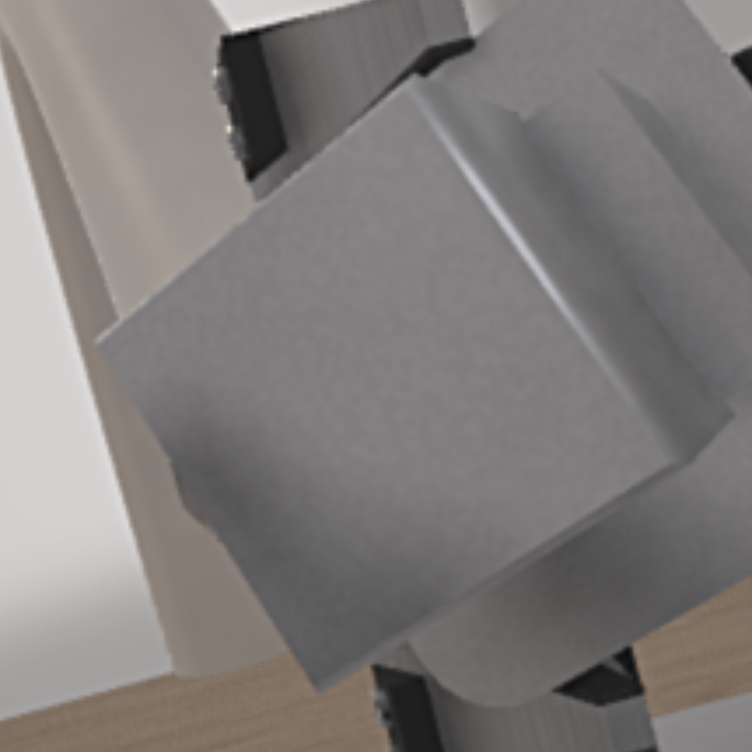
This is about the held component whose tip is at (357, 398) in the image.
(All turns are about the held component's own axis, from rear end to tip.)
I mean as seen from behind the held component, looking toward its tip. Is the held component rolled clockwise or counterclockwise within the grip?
Clockwise
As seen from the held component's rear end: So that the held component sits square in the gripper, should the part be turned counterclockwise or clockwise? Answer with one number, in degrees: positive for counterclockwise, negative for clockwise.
20
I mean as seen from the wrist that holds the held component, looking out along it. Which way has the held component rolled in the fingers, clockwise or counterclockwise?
Clockwise
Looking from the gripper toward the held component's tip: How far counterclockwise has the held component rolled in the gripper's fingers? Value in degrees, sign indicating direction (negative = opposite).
-20
